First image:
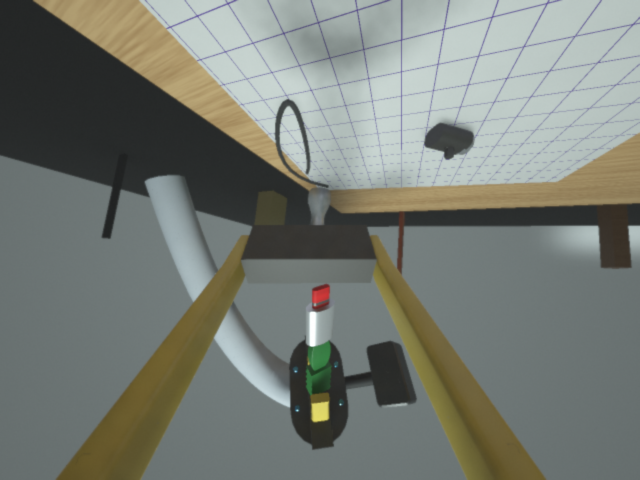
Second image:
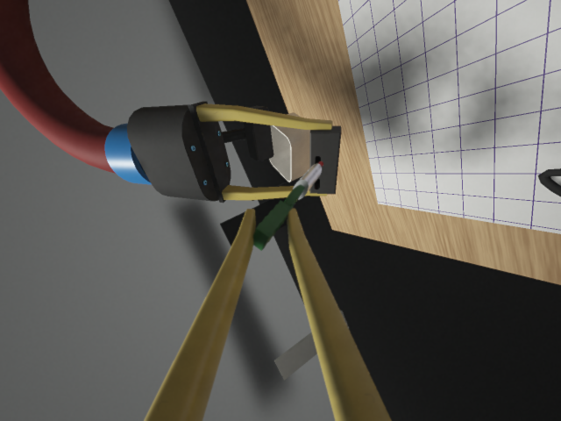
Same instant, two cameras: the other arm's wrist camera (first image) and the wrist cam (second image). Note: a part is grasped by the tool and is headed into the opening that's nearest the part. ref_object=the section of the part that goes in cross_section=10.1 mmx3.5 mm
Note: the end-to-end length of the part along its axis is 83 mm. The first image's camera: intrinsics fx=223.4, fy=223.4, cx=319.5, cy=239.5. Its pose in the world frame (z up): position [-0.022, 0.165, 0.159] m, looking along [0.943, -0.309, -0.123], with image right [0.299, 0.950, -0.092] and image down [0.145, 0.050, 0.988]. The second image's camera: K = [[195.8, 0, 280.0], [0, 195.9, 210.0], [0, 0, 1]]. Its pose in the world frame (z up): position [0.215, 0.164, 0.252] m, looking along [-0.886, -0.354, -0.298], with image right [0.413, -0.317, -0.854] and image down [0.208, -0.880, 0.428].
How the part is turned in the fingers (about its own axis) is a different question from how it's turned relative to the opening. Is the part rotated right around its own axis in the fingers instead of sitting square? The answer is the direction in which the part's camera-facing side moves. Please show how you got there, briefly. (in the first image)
Across its tip, its midline runs from (312, 290) to (329, 284)
Square in the fingers, that would run from (311, 288) to (330, 286)
So it's rolled about 21° right
Answer: Yes

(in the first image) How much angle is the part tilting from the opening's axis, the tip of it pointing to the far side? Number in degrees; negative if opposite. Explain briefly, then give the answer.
Tip at (321, 287)
50 mm back along its center line: (319, 354)
If it were straight, that would be at (319, 334)
The difference has a component of 21.7 px to the near side
At about 1.59 px/mm, that's 21.7 / 1.59 = 13.6 mm
Its tail end leans asin(13.6 / 50) = 16° that way, so its tip points to the far side
Answer: 16

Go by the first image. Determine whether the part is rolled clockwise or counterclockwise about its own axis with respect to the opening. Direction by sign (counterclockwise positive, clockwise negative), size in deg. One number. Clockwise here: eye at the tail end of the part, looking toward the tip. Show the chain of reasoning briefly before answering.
Across its tip, its midline runs from (312, 290) to (329, 284)
Matched to the opening, that would run from (311, 287) to (330, 287)
So it's rolled about 28° clockwise
Answer: -28

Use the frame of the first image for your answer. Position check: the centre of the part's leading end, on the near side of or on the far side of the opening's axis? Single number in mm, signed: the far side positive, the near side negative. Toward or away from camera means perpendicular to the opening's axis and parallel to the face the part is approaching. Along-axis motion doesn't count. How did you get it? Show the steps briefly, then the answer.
The first image: tip at (321, 287), opening at (316, 273)
The second image: tip at (319, 166), opening at (317, 162)
Let g be the gap along the axis, d the offset away from the first image's camera, and s the offset to the right in the first image
s ≈ 2.4 mm
In the first image it looks 6.9 mm out along the axis: 0.65 g - 0.76 d + 0.01 s = 6.9
In the second image it looks 1.8 mm across the axis (right is positive): 0.99 d - 0.17 s = 1.8
Solving: g = 13.2 mm, d = 2.2 mm
Answer: 2.2

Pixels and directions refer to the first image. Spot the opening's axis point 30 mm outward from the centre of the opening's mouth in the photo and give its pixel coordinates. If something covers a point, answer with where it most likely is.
(316, 309)

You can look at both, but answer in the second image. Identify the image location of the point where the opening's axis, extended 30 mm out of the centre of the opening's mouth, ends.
(314, 180)

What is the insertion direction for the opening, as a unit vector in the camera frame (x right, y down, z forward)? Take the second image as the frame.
[0.22, -0.59, 0.77]

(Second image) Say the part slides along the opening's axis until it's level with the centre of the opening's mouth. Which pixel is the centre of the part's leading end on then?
(320, 159)

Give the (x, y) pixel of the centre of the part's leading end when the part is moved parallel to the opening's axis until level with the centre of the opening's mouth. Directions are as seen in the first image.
(321, 270)

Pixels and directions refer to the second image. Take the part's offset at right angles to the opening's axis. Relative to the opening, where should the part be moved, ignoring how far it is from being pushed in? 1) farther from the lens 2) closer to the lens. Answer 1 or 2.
1

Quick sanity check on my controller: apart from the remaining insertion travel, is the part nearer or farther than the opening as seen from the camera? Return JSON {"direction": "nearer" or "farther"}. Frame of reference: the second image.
{"direction": "nearer"}
